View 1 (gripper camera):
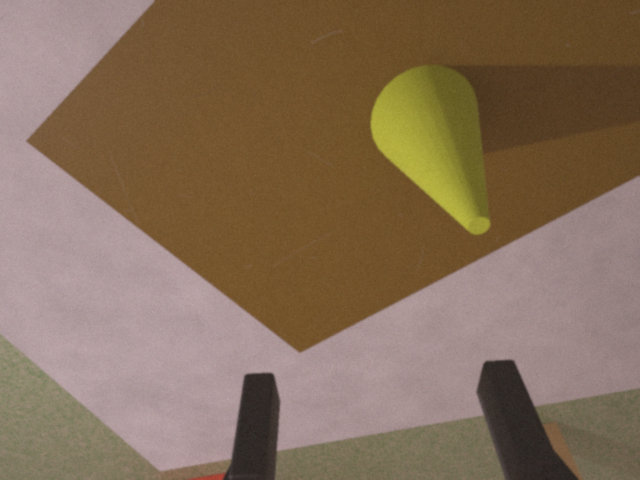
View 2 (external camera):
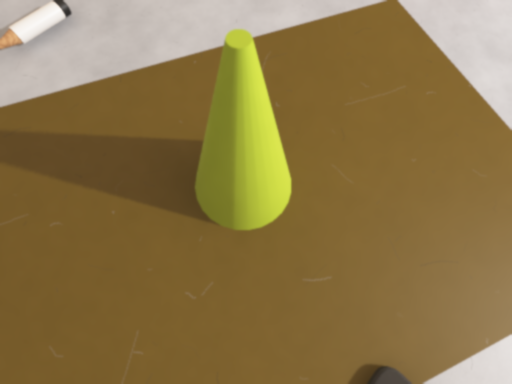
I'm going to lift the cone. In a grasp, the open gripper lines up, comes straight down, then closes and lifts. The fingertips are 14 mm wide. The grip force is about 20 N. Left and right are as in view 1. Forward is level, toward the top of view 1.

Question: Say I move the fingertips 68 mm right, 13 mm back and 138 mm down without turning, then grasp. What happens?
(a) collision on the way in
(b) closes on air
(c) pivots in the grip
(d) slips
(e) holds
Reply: e

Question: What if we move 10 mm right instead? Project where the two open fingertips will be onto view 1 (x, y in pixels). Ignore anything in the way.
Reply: (308, 386) and (510, 376)

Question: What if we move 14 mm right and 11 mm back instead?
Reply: (323, 407) and (515, 397)

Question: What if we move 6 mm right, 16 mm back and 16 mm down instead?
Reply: (298, 374) and (471, 365)

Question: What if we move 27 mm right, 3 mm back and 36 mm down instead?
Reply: (355, 310) and (519, 300)

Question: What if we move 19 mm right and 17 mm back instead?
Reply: (337, 416) and (525, 407)

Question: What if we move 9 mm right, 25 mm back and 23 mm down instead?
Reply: (307, 373) and (469, 365)

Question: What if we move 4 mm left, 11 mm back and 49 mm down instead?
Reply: (278, 300) and (428, 291)

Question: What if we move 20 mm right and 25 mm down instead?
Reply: (337, 327) and (514, 317)
